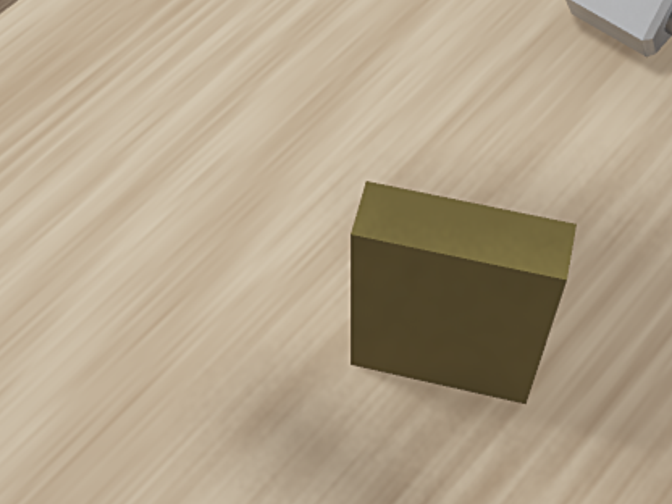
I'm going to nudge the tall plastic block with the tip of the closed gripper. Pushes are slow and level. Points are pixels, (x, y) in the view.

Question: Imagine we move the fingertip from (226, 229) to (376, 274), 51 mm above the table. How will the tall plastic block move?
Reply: It slides along with almost no turn.
